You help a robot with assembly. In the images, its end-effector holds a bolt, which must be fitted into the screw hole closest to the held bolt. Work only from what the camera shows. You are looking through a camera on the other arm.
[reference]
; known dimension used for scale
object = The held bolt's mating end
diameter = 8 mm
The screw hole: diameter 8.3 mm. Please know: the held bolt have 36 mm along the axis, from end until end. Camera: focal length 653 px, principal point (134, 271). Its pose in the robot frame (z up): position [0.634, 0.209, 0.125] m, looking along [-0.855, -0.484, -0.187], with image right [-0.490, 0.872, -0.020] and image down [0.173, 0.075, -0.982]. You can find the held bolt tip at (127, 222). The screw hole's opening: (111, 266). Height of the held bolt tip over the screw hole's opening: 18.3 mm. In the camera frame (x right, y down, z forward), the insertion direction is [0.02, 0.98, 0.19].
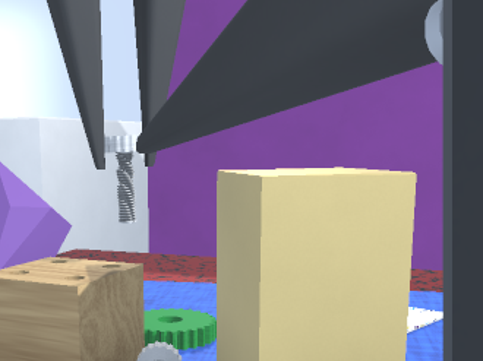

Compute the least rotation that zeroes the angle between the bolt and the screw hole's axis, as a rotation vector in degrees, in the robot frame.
[-1, -1, 0]
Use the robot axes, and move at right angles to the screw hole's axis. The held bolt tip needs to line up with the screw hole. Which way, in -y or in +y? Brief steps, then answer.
Move right ≈ -7.3 mm, along [-0.51, 0.86, 0.00]
Move away from the camera ≈ -3.4 mm, along [-0.86, -0.51, 0.00]
y: -7.3 × 0.86 + -3.4 × -0.51 = -4.5 mm
So: -y
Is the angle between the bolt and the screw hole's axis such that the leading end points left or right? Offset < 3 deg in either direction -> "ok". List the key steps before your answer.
Leading end at (127, 222)
30 mm back along its center line: (124, 150)
If it were straight, that would be at (126, 150)
The difference has a component of 1.8 px left
At about 2.39 px/mm, that's 1.8 / 2.39 = 0.8 mm
Its top leans asin(0.8 / 30) = 2° that way, so its leading end points right
So: ok
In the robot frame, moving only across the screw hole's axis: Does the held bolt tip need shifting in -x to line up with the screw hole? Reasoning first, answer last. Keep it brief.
Move right ≈ -7.3 mm, along [-0.51, 0.86, 0.00]
Move away from the camera ≈ -3.4 mm, along [-0.86, -0.51, 0.00]
x: -7.3 × -0.51 + -3.4 × -0.86 = 6.6 mm
So: No
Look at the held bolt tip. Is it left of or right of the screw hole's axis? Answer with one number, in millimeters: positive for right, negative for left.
+7.3
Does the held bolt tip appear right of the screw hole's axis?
Yes
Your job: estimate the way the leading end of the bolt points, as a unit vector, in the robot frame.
[-0.02, 0.02, -1.00]
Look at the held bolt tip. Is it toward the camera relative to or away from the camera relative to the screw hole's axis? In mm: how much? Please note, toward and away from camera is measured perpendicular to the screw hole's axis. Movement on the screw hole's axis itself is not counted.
Hard to tell from this view: somewhere between 9.0 mm toward and 6.0 mm away. A closer look or another angle would help.
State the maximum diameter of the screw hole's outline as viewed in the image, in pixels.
19 px
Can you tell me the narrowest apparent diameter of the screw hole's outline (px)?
3 px
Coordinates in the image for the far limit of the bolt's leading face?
(127, 221)
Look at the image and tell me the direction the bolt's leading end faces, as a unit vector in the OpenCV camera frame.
[0.05, 0.98, 0.20]
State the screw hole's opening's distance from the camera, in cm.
27.9 cm
